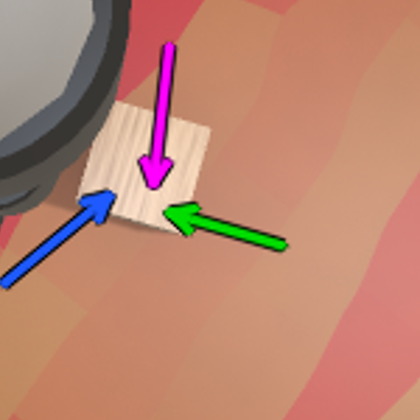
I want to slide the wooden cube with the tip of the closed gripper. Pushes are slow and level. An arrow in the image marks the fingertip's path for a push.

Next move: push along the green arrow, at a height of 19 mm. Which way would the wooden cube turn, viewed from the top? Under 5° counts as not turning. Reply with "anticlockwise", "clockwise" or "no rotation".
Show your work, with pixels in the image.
The push goes from [282, 245] to [170, 213].
In the image, it goes mostly left.
The center of mass is at [141, 169].
The push's line passes below the center of mass.
Pushing left, below the center of mass, turns it clockwise.
Answer: clockwise
